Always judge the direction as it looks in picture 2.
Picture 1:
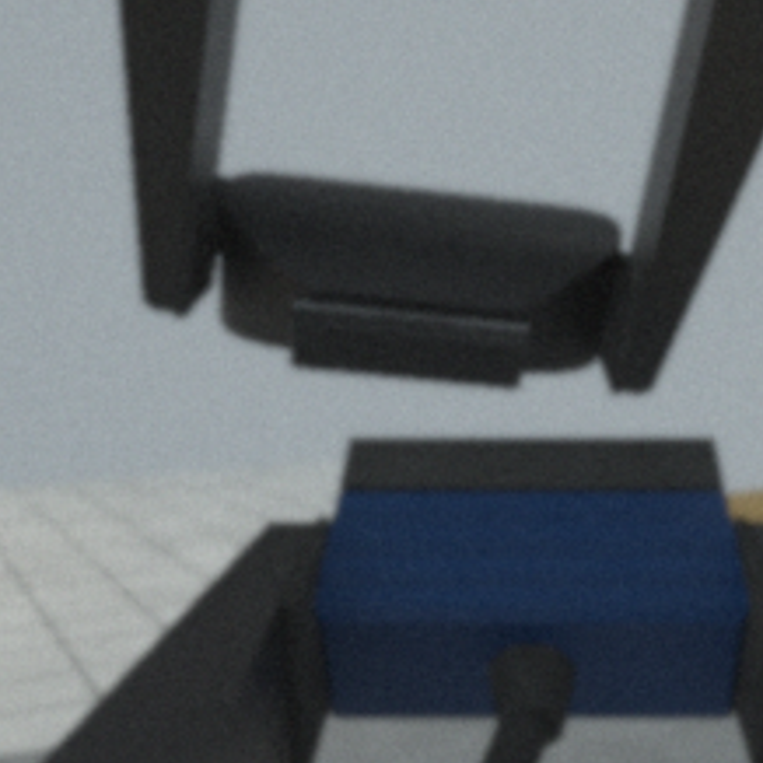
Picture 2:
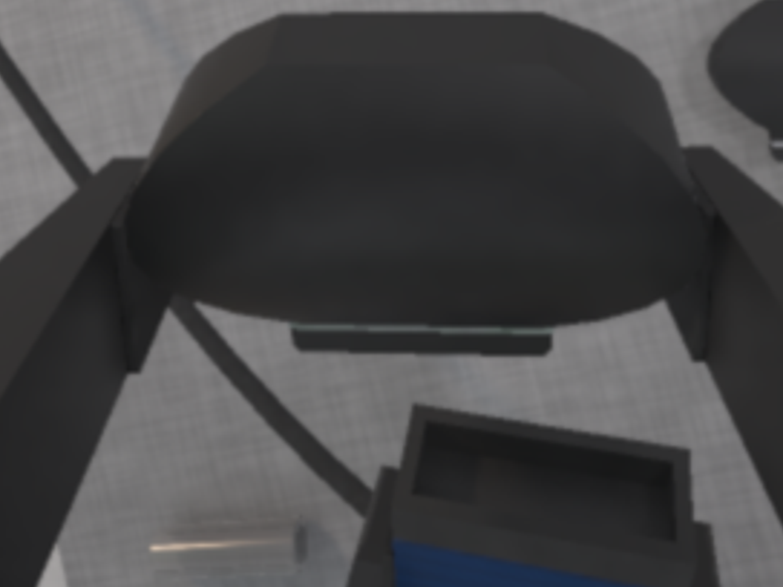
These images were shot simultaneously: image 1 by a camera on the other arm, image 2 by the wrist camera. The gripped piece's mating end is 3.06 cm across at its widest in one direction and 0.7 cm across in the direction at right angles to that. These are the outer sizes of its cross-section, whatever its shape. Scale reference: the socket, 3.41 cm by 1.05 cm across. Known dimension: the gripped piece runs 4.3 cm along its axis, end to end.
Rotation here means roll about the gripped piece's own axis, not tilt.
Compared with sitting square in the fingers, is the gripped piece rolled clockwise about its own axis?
Yes
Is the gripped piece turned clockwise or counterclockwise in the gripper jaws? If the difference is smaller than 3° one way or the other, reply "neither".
Clockwise
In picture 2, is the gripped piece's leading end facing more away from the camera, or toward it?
Away
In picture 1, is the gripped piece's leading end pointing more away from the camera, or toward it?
Toward
